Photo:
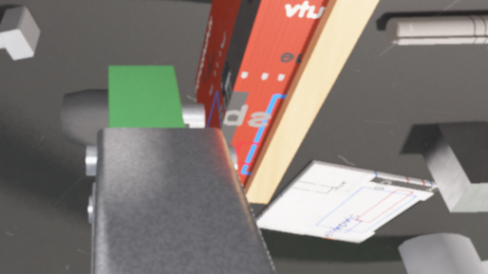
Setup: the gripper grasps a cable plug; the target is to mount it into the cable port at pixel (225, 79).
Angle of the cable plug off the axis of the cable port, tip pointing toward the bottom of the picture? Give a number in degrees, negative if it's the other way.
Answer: -3

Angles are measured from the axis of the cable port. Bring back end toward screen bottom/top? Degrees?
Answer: Toward screen top, 3°

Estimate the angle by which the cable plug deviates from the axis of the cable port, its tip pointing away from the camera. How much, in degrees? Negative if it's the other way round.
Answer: -4

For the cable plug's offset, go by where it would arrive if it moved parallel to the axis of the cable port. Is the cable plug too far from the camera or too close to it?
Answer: Too close to the camera, by 11 mm.

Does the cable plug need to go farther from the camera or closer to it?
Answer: Farther from the camera, by 11 mm.

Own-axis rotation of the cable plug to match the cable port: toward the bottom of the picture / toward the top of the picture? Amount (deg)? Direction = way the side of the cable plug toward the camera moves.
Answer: down, 2 deg

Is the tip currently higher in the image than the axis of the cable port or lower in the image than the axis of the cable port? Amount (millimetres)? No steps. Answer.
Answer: lower, 12 mm

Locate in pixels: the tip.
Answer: [202, 121]

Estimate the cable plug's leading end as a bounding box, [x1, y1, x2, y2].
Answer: [201, 103, 204, 139]

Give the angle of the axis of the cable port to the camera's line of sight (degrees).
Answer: 78 deg

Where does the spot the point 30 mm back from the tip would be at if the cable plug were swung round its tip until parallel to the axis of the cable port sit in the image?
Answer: [84, 113]

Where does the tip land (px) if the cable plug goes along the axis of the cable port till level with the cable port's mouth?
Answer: [233, 123]
